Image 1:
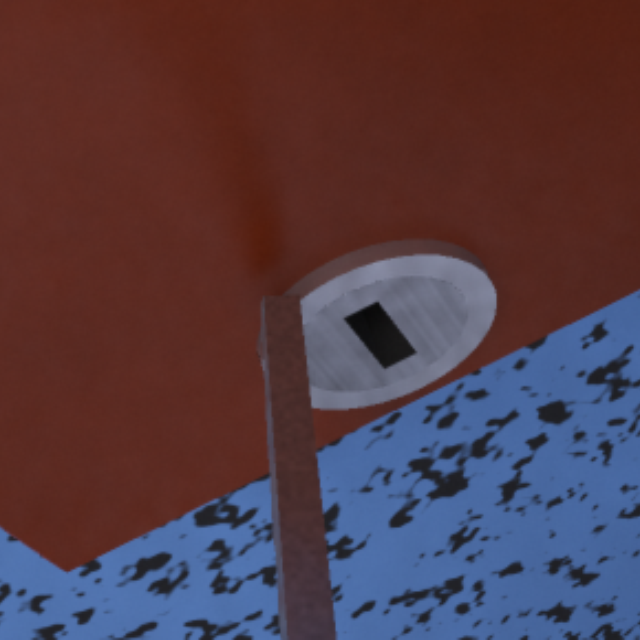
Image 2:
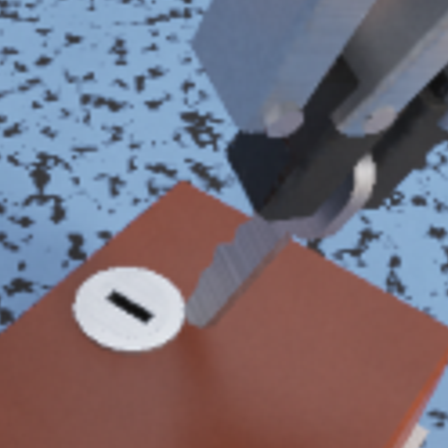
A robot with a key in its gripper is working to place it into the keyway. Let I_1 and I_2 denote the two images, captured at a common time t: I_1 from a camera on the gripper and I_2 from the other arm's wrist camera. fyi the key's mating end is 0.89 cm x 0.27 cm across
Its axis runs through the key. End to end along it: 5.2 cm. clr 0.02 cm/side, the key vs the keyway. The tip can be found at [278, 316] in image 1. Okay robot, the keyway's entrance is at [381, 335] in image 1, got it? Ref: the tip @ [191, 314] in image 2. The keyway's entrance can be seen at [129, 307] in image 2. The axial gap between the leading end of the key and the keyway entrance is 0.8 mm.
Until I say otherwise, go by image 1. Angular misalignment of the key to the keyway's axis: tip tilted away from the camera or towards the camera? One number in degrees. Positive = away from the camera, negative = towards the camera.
18
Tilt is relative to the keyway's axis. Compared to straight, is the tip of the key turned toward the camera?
No
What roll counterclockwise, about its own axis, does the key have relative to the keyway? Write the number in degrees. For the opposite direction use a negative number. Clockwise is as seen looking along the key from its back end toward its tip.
-27
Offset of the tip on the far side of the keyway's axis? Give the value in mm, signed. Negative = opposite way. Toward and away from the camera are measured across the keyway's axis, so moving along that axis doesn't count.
-9
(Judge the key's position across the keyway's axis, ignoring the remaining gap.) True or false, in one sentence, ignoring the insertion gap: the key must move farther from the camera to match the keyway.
True, it must move farther from the camera.
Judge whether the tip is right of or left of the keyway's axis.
Left
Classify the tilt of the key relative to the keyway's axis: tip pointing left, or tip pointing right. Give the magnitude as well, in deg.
Right, 8°
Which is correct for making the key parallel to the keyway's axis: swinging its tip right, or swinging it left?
Left
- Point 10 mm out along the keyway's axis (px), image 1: [424, 448]
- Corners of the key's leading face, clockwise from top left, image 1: [261, 303], [296, 302], [295, 330], [261, 331]
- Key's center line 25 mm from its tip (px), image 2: [256, 236]
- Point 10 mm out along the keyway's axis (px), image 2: [133, 268]
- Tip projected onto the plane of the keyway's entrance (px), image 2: [190, 317]
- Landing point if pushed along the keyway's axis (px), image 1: [276, 308]
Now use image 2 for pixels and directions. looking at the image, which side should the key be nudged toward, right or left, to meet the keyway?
left
